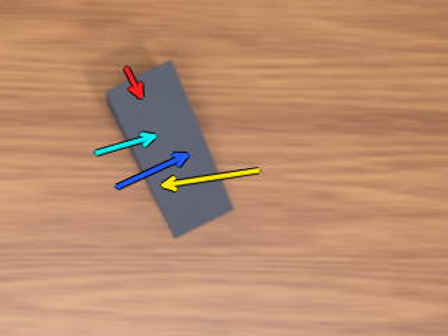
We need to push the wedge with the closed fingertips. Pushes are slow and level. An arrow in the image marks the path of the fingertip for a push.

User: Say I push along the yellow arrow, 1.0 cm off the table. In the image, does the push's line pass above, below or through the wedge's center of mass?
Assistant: Below it

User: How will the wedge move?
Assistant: It slides, and turns clockwise by about 40° (seen from above).
